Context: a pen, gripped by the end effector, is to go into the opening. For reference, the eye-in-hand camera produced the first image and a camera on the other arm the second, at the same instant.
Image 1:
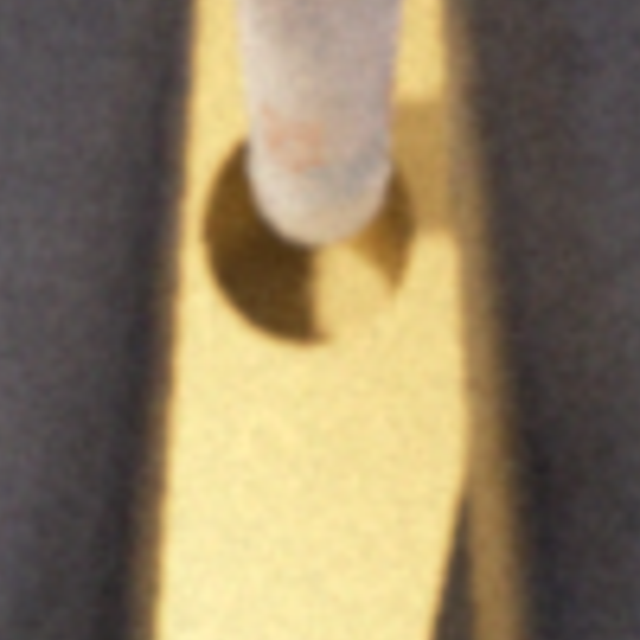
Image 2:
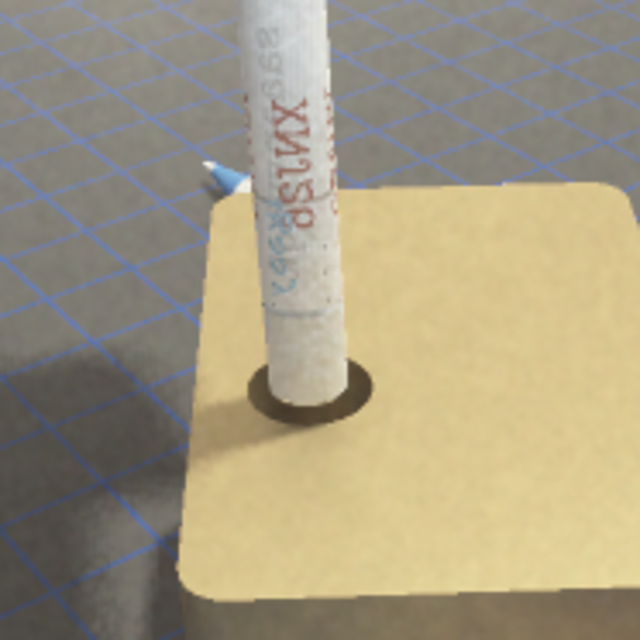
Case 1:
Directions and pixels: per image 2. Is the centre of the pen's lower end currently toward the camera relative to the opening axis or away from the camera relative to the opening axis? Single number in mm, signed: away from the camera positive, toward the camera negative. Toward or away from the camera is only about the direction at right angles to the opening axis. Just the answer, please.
-3.5
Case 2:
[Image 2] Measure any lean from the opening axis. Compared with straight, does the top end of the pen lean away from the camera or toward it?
away
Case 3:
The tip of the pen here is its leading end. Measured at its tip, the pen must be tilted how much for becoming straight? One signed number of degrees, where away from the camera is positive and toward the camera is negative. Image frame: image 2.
+5°
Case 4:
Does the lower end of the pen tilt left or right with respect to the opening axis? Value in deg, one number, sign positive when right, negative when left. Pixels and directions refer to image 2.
+1
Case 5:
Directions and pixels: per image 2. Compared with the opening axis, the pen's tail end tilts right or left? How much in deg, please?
Left, 1 deg
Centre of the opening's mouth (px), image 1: (307, 226)
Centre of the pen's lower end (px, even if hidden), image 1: (320, 172)
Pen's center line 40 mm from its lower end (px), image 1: (320, 46)
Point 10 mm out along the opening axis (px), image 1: (306, 187)
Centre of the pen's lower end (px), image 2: (309, 390)
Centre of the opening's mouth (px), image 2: (310, 387)
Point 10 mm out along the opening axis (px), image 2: (307, 326)
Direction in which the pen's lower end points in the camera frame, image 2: [0.04, 0.85, 0.53]
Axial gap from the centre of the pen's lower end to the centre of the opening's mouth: 2.1 mm
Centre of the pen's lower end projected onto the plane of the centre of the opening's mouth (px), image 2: (309, 403)
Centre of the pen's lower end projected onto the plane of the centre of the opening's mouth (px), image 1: (320, 180)
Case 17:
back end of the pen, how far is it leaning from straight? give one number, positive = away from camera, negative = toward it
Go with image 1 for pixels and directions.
-5°
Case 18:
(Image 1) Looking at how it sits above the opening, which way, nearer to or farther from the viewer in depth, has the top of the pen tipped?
Toward the viewer
